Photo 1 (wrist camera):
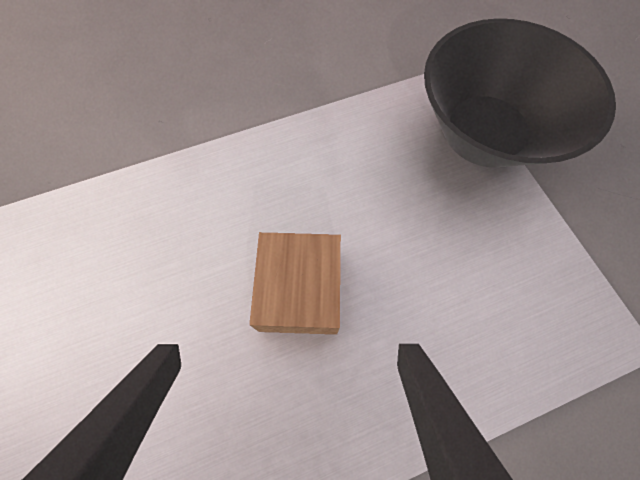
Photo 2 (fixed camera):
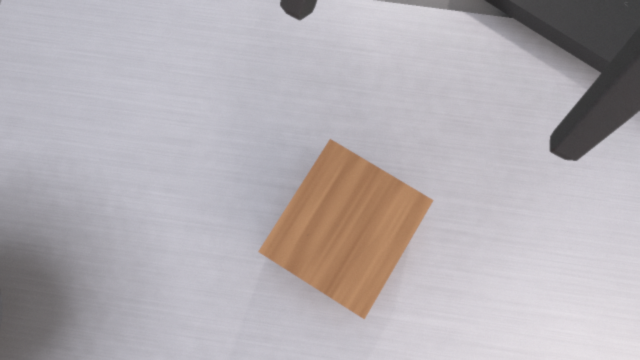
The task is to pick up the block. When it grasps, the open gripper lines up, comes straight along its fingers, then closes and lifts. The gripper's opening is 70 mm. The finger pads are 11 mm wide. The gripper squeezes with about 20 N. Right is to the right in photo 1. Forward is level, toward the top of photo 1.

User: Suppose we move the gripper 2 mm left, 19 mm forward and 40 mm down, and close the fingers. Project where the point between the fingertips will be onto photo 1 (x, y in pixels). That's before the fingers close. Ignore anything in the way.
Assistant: (294, 314)

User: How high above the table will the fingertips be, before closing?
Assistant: 33 mm

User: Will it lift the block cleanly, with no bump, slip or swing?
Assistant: No.
